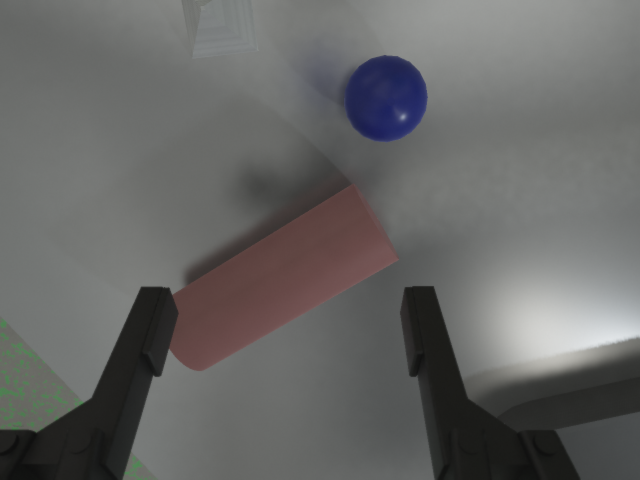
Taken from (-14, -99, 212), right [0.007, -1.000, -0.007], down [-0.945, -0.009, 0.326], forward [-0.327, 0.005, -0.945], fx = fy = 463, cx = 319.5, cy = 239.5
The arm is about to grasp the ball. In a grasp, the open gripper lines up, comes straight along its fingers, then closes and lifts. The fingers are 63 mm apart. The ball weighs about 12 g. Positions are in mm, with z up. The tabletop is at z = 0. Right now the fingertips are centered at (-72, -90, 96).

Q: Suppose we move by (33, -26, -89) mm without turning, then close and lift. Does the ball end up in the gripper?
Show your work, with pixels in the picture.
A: Open fingertips: (289, 139) and (434, 138)
Their height above the table: 7 mm
Way in: clear.
The fingers overlap it by 11 mm from their tips.
They only catch its edge, so the first finger pushes it aside.
Answer: No
